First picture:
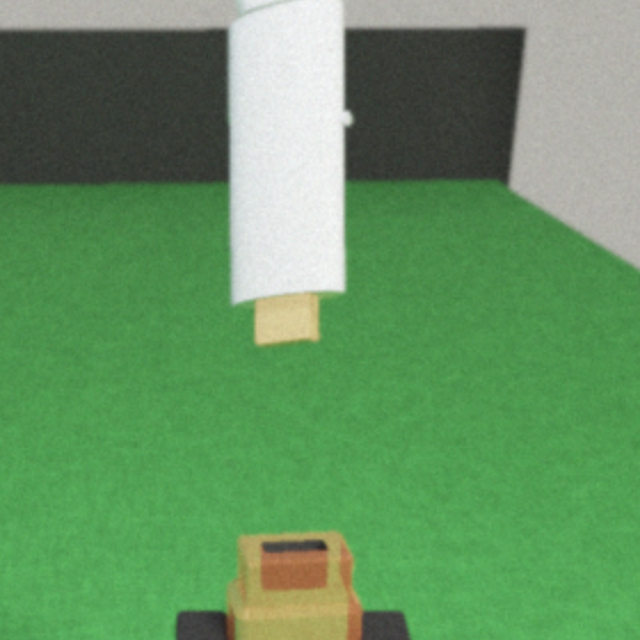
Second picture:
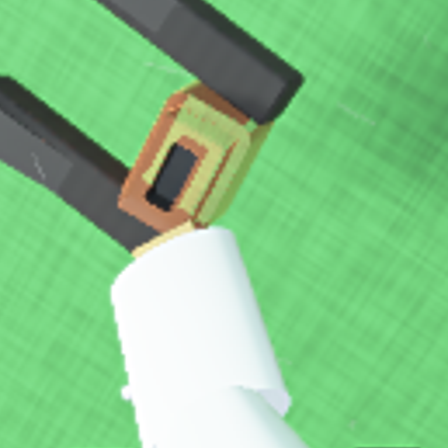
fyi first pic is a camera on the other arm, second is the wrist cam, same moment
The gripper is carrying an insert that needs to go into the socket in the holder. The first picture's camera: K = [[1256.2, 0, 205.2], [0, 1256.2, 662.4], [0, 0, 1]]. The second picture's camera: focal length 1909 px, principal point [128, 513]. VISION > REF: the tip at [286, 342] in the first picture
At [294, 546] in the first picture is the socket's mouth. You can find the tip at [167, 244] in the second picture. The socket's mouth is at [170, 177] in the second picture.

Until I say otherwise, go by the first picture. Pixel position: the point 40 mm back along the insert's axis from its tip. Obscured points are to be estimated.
[284, 24]

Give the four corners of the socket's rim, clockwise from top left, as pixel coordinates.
[260, 542], [324, 539], [329, 550], [264, 553]

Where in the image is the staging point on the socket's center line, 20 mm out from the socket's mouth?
[298, 399]

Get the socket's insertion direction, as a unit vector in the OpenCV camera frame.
[0.01, 0.88, 0.47]

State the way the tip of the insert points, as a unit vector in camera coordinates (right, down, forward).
[0.01, 1.00, 0.05]

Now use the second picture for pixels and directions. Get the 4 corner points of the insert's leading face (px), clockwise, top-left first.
[132, 250], [191, 219], [202, 238], [144, 269]

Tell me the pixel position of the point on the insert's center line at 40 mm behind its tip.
[216, 425]

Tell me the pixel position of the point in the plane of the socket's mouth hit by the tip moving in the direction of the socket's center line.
[216, 200]

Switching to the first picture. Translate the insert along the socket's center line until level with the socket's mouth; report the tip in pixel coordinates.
[283, 527]

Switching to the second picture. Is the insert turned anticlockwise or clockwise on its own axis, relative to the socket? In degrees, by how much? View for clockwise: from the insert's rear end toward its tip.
clockwise, 36°

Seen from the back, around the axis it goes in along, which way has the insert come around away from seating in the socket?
Clockwise

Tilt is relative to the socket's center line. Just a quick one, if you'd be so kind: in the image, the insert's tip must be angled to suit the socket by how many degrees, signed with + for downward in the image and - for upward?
+13°

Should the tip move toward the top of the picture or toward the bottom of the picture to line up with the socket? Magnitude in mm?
up, 2.6 mm

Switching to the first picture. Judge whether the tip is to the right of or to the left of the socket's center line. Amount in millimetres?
left, 1.6 mm

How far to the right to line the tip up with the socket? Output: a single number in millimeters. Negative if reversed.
1.6
